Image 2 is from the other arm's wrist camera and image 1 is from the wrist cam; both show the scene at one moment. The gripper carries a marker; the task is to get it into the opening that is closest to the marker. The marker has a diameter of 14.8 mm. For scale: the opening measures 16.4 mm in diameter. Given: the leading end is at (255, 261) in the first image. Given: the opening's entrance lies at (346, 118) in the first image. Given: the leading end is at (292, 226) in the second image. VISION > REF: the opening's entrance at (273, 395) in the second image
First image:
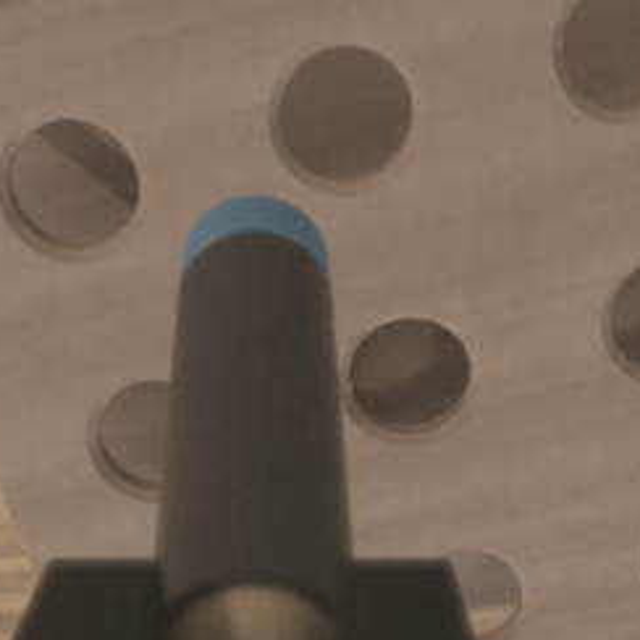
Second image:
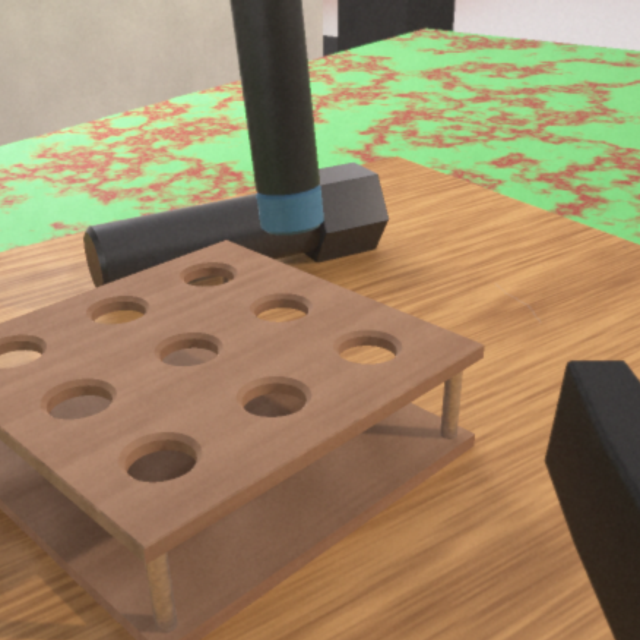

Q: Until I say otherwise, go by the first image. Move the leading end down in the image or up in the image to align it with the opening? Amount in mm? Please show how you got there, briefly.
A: Leading end at (255, 261), opening at (346, 118)
Gap along the axis ≈ 41.3 mm
Pushed straight in, it lands at (269, 154)
Its miss has a component of 36.6 px down in the image
Scale that way ≈ 8.32 px/mm
Offset = 36.6 / 8.32 = 4.4 mm
So: Up, 4.4 mm

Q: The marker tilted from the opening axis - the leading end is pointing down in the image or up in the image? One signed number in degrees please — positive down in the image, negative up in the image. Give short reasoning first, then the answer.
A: Leading end at (255, 261)
50 mm back along its center line: (254, 535)
If it were straight, that would be at (227, 474)
The difference has a component of 63.5 px down in the image
At about 11.93 px/mm, that's 63.5 / 11.93 = 5.3 mm
Its back end leans asin(5.3 / 50) = 6° that way, so its leading end points up in the image
So: -6

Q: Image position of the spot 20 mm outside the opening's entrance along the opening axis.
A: (347, 161)

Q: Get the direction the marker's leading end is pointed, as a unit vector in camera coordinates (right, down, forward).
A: [-0.04, -0.60, 0.80]

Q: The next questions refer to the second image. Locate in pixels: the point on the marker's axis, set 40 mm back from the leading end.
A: (270, 41)

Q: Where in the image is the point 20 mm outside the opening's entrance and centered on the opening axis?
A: (270, 325)

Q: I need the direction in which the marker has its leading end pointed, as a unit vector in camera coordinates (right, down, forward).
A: [0.11, 0.87, 0.47]

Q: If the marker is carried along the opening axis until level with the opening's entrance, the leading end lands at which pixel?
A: (297, 377)

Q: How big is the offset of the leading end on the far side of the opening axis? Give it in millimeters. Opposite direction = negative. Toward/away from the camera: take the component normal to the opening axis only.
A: 8.2

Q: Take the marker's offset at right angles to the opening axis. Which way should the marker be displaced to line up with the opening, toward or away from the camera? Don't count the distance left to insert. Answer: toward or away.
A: toward
